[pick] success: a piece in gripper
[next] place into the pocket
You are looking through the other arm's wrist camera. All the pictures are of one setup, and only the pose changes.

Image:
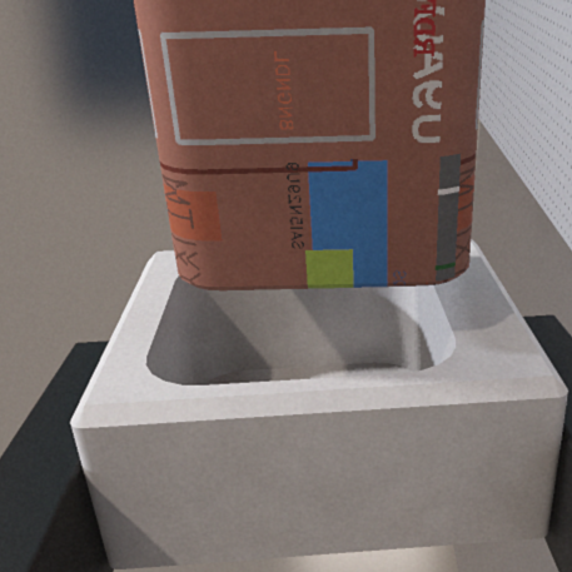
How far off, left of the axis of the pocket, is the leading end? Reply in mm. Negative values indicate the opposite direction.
-4.3
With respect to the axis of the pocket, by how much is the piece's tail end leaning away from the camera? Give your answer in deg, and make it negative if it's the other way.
-1
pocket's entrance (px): (301, 306)
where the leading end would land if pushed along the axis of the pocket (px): (330, 304)

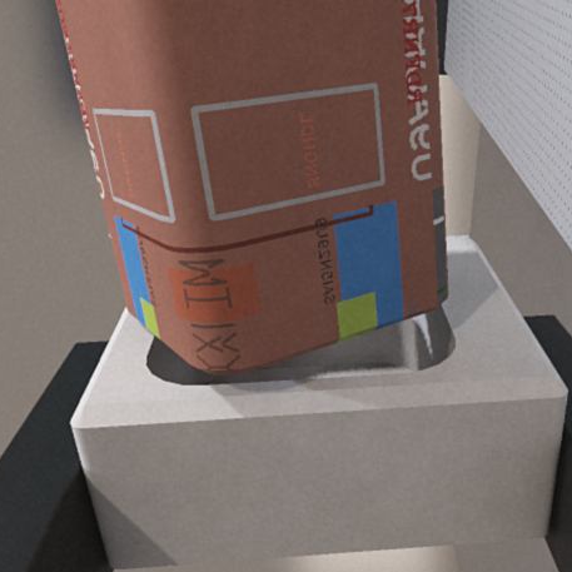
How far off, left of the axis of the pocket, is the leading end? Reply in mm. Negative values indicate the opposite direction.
2.8
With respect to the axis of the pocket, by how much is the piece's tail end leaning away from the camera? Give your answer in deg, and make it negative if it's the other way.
7
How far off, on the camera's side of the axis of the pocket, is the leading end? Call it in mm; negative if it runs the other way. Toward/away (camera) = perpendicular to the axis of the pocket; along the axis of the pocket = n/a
4.6
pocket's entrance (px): (301, 306)
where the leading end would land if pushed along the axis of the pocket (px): (284, 321)

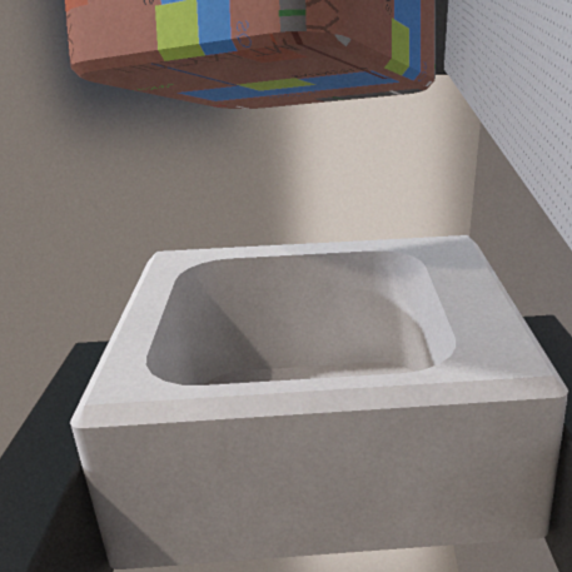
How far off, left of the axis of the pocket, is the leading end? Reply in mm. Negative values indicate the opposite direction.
2.6
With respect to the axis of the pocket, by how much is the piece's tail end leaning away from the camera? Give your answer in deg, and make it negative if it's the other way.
18
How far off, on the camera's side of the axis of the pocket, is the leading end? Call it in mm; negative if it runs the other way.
-1.5
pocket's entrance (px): (301, 306)
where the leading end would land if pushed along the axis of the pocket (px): (284, 303)
